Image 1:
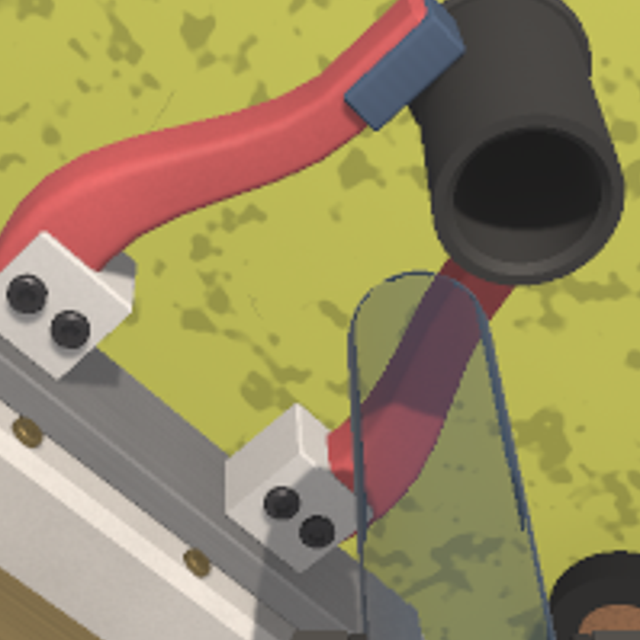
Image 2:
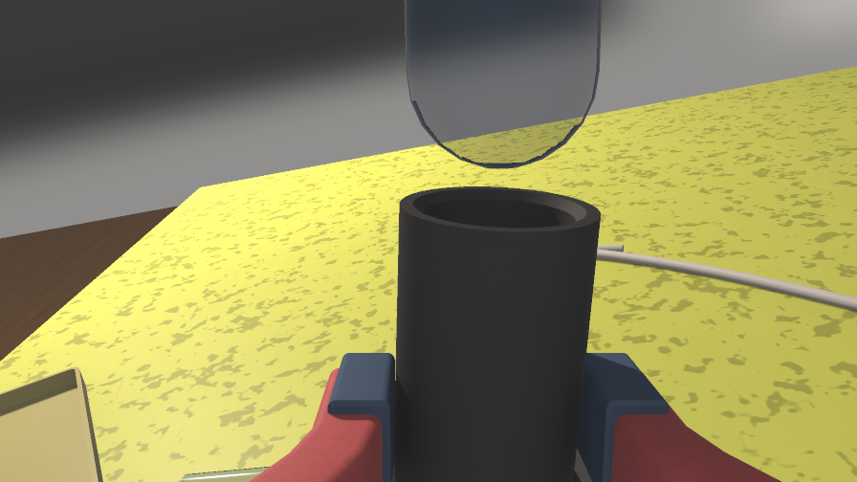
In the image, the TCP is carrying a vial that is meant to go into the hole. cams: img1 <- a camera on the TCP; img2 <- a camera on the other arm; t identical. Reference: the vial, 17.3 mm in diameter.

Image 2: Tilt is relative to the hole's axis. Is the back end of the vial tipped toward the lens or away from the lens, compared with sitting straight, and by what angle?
Away from the lens, 2°

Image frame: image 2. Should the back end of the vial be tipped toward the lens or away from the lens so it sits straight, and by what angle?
Toward the lens, 2°

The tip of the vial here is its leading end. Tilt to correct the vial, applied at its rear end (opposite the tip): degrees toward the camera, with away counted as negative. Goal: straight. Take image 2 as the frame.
2°

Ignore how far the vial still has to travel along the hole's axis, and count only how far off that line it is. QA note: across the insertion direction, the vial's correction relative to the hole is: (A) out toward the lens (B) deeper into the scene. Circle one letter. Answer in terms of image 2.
B

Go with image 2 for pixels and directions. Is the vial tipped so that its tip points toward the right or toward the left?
Its tip points toward the right.

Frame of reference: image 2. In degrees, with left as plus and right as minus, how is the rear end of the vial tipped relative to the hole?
+3°
